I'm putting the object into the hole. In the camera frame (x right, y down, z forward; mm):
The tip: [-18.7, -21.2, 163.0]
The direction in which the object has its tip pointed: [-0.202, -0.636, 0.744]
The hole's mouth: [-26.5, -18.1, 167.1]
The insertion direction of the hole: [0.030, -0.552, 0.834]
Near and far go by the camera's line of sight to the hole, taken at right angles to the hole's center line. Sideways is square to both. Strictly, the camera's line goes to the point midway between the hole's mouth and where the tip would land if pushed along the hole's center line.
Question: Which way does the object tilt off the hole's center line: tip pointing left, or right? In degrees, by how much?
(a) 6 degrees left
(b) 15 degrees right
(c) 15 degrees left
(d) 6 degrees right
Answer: c
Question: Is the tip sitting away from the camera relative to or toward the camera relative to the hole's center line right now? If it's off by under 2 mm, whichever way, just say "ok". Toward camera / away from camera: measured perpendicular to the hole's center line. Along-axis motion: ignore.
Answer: Toward
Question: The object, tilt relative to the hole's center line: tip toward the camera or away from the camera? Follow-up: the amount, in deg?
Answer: 2 degrees toward
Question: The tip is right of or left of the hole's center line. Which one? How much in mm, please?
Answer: 5.7 mm right
